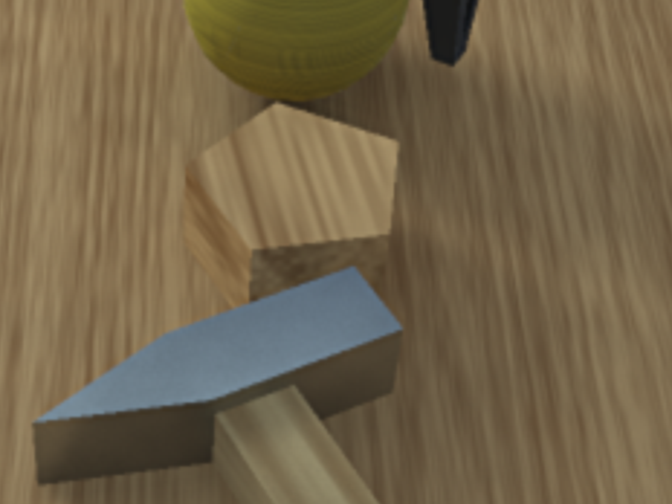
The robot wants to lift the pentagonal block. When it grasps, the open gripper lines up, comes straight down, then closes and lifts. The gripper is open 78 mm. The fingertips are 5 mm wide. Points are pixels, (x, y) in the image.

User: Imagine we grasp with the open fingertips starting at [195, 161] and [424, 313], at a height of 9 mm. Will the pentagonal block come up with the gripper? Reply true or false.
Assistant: true
